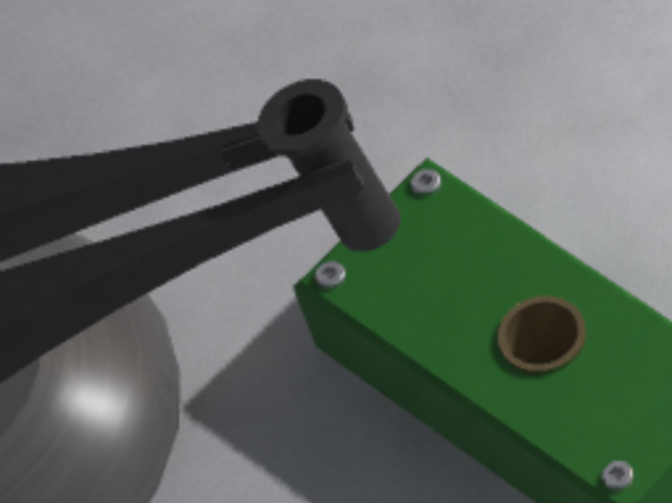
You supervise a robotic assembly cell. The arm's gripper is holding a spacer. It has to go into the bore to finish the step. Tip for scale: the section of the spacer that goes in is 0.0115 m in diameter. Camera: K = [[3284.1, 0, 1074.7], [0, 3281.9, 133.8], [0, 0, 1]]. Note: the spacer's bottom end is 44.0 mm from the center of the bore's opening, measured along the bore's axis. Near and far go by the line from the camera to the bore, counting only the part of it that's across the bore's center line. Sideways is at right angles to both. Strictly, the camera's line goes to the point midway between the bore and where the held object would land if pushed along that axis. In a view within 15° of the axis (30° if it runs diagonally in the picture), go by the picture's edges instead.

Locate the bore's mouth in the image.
(541, 333)

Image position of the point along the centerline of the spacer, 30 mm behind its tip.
(306, 124)

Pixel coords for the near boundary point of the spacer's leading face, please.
(376, 249)

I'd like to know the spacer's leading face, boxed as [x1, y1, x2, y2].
[339, 200, 400, 251]

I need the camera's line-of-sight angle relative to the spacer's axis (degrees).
43 degrees

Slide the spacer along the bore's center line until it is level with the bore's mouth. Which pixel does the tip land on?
(413, 352)

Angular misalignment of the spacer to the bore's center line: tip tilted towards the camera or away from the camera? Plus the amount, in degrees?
towards, 7 degrees

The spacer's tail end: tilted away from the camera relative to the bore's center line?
yes

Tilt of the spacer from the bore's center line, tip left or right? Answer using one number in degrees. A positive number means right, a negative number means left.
9

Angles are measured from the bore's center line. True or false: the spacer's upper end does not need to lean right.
false
